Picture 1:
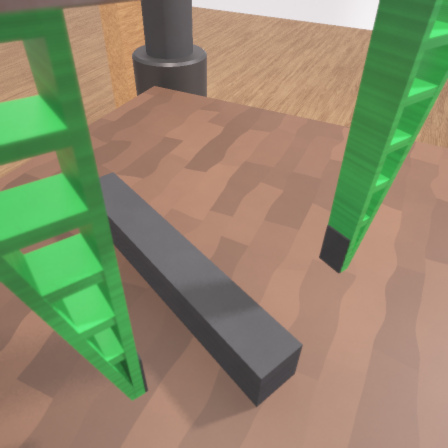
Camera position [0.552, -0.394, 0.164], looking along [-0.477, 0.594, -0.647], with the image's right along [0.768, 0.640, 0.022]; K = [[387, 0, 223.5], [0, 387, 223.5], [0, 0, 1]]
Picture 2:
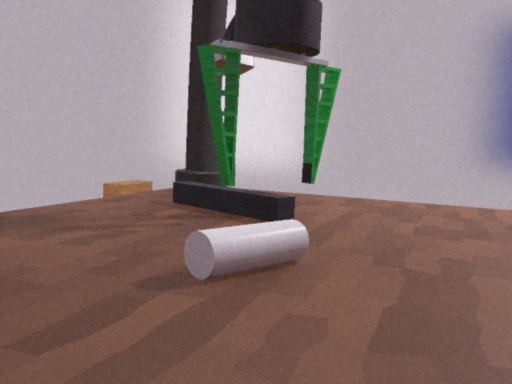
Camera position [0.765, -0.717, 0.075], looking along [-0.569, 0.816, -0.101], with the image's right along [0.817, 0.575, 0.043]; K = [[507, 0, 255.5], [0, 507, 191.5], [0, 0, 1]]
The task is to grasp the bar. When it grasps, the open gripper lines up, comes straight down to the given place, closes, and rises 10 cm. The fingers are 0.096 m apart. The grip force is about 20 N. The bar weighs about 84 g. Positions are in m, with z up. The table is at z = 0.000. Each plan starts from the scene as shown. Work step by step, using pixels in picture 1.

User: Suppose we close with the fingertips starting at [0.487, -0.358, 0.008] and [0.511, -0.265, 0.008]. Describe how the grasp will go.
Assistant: Open fingertips: [148, 410] and [318, 301]
Their height above the table: 0.008 m
Way in: clear.
The fingers overlap it by 0.016 m from their tips.
Width at the pads: 0.024 m
Once gripped, the pads press on it head-on.
Weight: about 84 g
Center of mass: [169, 263], 0.062 m horizontally from the middle of where it's gripped
The pads can hold that.
Answer: It's held firmly, and lifts cleanly.

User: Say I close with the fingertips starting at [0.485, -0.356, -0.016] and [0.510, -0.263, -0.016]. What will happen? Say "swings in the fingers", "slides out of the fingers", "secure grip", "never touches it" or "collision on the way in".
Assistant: Open fingertips: [155, 428] and [310, 324]
Their height above the table: -0.016 m
Way in: a finger hits the table at [308, 299].
Answer: collision on the way in

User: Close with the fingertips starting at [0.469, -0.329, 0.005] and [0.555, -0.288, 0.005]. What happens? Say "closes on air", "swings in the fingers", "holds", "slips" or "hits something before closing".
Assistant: Open fingertips: [170, 340] and [382, 391]
Their height above the table: 0.005 m
Way in: clear.
The fingers overlap it by 0.019 m from their tips.
They meet a corner or a slope.
That's too steep for friction to hold.
Answer: slips
